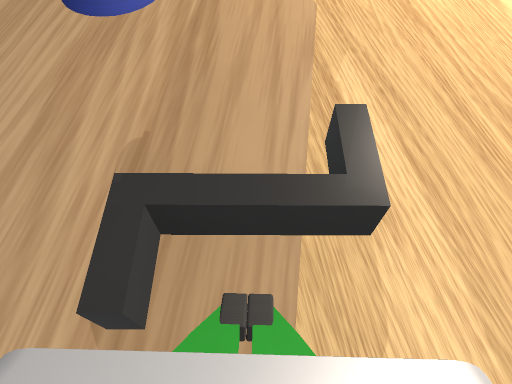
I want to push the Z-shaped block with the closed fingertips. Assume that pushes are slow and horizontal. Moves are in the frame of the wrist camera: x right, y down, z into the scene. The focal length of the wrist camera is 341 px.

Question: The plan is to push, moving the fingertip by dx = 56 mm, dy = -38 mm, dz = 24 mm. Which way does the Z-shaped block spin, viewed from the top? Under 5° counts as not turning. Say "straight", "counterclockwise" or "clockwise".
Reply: counterclockwise

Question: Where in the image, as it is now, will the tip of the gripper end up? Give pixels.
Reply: (365, 204)

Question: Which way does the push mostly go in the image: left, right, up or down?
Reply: right
